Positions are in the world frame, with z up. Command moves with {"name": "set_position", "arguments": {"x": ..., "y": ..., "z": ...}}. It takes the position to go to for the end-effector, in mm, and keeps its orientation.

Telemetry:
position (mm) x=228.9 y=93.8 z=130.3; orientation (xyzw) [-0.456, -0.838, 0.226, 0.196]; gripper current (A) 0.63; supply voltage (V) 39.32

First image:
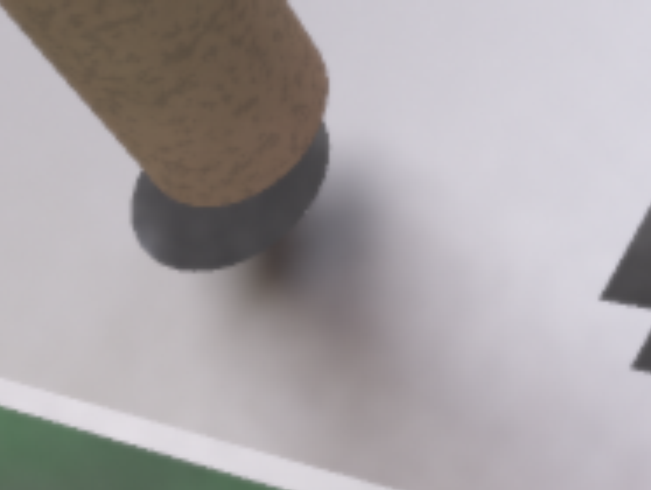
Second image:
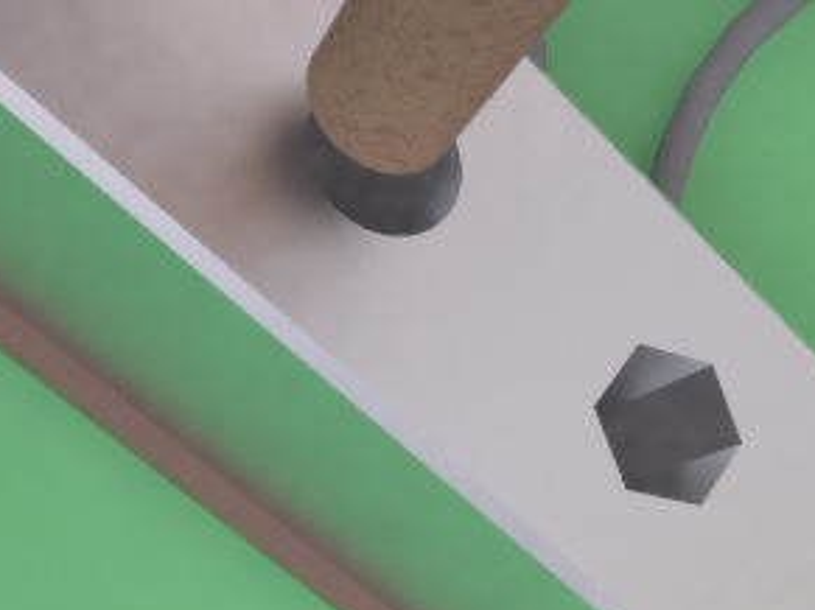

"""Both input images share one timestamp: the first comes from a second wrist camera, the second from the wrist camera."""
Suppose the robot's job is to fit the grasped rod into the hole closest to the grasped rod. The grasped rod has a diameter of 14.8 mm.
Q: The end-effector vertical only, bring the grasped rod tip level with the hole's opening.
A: {"name": "set_position", "arguments": {"x": 228.9, "y": 93.8, "z": 123.1}}
